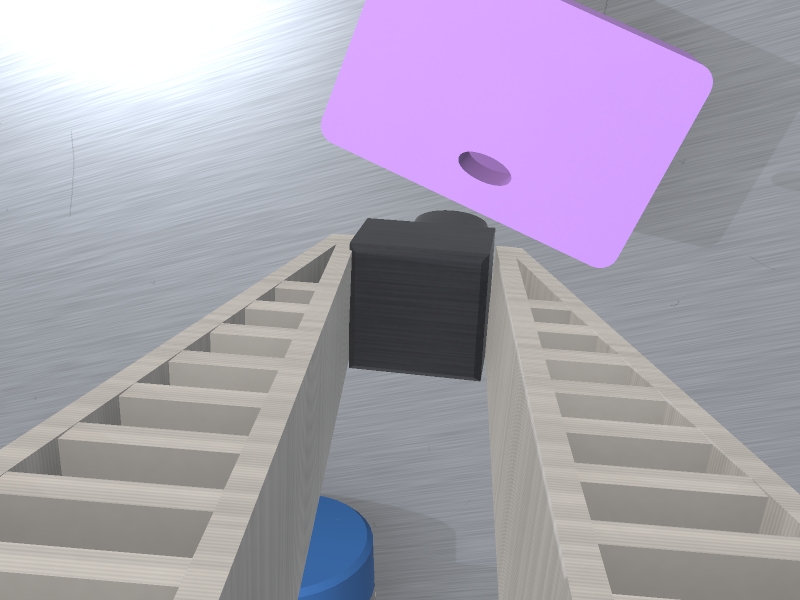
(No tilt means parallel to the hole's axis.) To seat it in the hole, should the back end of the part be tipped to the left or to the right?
left

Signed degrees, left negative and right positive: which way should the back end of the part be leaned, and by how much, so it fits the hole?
-3.4°

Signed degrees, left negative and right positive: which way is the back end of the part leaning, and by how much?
+3.4°

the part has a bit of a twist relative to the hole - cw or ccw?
ccw

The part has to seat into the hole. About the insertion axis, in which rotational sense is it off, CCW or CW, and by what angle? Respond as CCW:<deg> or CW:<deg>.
CCW:20.7

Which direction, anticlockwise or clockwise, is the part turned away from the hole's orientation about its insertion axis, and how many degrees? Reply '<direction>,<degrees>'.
anticlockwise,20.7

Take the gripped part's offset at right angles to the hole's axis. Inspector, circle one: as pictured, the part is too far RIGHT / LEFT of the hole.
Right

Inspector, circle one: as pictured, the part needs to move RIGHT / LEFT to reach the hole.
Left

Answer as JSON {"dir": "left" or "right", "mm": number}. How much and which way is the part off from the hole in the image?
{"dir": "right", "mm": 3}

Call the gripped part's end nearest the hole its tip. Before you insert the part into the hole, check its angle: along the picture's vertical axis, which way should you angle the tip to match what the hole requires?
Down

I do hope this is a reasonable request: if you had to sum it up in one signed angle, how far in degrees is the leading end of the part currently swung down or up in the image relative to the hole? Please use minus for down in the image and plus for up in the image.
+1.7°

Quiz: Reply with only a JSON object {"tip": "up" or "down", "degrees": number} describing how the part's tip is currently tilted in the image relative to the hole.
{"tip": "up", "degrees": 1.7}

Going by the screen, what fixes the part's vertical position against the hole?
Bring it lower

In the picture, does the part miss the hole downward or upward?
It misses upward in the picture.

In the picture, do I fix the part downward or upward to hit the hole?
Fix it downward in the picture.
